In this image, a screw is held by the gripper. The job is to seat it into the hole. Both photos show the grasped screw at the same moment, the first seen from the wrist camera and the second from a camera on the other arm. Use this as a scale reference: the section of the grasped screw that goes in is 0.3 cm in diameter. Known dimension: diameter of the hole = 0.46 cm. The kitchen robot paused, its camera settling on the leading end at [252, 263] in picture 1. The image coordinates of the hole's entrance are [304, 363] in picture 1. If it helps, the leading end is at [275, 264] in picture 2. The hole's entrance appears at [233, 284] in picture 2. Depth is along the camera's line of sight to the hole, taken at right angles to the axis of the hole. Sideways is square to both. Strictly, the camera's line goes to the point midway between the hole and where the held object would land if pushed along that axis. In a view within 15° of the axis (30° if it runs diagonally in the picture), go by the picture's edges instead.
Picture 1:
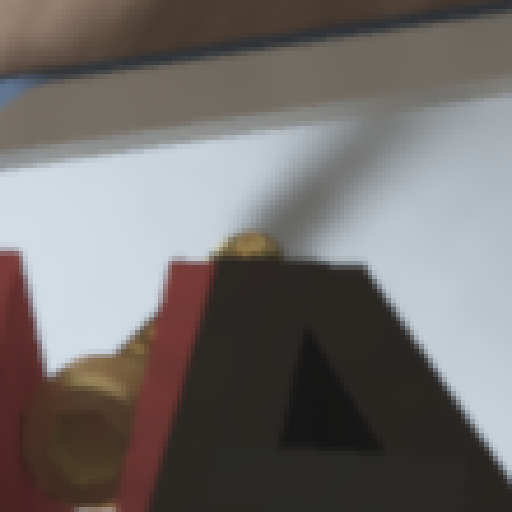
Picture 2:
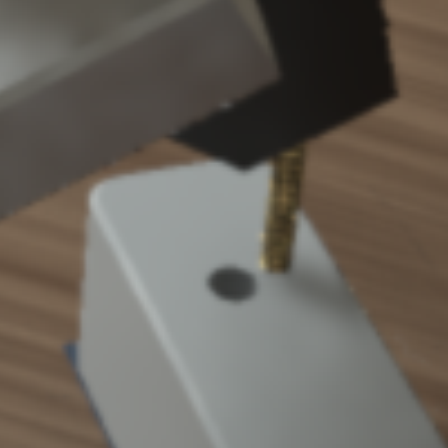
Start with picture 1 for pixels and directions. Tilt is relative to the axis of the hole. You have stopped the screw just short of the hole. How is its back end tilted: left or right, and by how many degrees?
Left, 3°

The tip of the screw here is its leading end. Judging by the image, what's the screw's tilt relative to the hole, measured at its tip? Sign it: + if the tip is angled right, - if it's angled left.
3°

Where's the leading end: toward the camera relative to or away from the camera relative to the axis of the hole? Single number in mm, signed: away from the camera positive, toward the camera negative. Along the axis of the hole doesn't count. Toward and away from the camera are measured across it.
-2.7

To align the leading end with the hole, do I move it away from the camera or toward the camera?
Away

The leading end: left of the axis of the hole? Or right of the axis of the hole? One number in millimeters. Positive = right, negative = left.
-3.8

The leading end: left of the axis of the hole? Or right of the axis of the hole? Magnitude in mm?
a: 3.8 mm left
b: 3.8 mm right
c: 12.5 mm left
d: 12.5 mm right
a

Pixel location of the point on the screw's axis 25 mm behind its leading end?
[87, 445]

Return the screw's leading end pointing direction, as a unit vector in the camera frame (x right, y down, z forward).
[0.05, -0.33, 0.94]

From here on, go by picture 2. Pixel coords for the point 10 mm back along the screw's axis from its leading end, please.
[287, 171]

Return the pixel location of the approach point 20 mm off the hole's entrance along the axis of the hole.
[257, 99]

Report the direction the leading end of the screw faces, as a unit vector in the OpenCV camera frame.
[0.05, 0.72, 0.70]

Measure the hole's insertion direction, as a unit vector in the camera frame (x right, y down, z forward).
[0.05, 0.68, 0.74]

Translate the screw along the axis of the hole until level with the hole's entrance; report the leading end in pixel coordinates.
[275, 266]

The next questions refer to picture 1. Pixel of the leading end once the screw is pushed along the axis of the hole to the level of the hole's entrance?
[253, 262]

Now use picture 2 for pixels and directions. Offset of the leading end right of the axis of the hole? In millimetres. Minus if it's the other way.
3.4

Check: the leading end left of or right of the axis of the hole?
Right
